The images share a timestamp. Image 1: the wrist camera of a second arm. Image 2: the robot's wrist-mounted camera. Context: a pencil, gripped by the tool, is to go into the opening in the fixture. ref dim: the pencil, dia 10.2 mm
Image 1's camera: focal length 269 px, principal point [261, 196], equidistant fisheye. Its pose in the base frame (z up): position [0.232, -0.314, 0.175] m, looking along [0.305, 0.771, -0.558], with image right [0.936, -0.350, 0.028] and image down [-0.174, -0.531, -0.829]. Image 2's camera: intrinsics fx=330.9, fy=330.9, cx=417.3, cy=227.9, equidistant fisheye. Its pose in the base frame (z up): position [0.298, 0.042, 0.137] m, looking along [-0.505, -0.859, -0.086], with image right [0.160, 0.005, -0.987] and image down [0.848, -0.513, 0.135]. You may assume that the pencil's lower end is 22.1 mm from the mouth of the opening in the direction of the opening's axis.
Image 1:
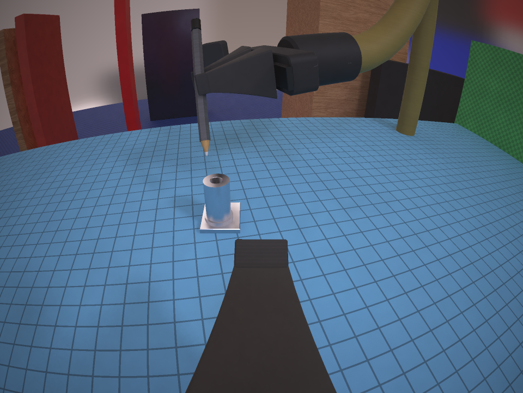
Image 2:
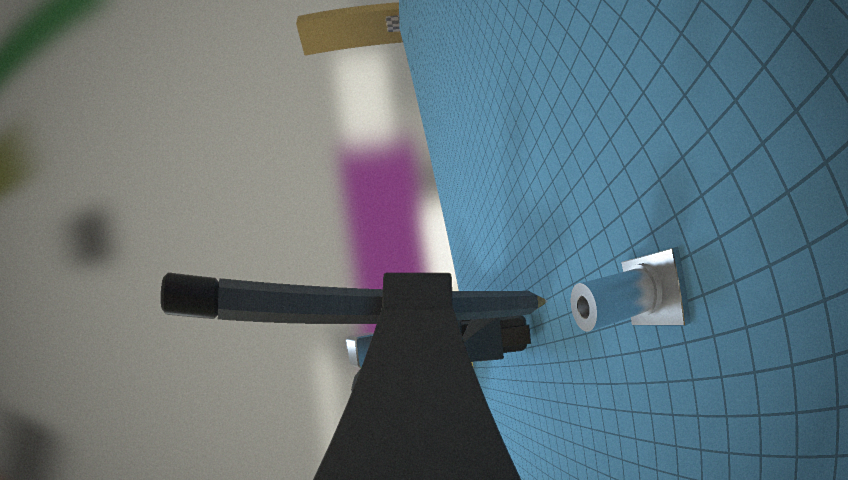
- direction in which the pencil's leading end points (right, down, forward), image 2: [0.83, 0.12, 0.55]
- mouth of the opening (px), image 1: [216, 180]
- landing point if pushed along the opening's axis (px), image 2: [586, 291]

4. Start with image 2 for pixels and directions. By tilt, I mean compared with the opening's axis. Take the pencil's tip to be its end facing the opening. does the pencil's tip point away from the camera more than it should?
yes
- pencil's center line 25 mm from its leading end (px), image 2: [512, 303]
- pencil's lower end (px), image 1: [206, 155]

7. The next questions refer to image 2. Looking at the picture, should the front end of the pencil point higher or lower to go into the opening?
higher
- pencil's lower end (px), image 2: [546, 301]
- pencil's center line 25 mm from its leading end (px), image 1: [203, 128]

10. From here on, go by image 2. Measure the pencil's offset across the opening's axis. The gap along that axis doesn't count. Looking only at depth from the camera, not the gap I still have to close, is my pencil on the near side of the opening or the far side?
It's on the near side.

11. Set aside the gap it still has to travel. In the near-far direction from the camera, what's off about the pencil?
It's too near the camera.
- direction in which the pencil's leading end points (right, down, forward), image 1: [0.13, 0.99, 0.05]
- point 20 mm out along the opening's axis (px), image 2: [548, 316]
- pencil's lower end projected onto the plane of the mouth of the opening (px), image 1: [208, 177]
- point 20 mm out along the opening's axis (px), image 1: [214, 160]
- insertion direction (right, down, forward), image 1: [-0.03, 0.83, 0.56]
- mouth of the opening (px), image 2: [583, 307]
